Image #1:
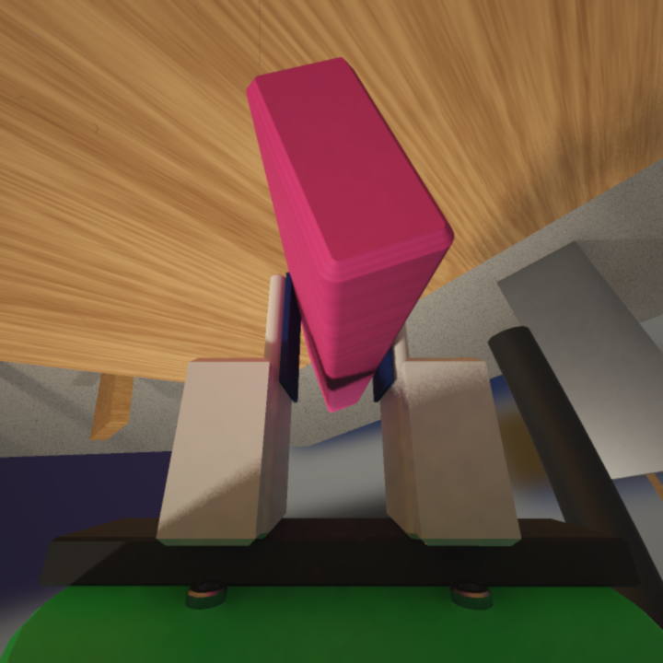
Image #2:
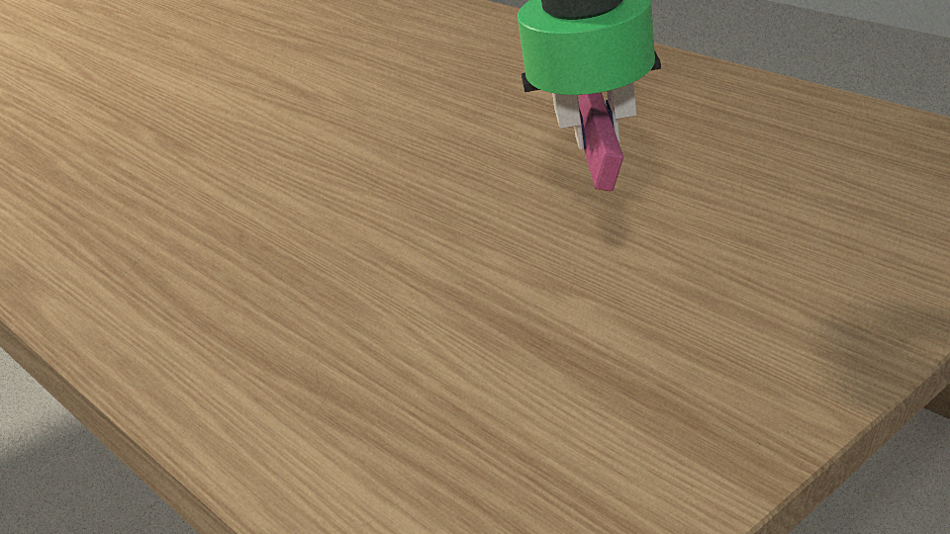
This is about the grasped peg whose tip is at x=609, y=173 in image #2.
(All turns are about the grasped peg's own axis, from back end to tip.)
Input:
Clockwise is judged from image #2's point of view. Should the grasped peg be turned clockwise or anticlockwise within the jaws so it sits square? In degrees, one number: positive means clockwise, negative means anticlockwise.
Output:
-20.1
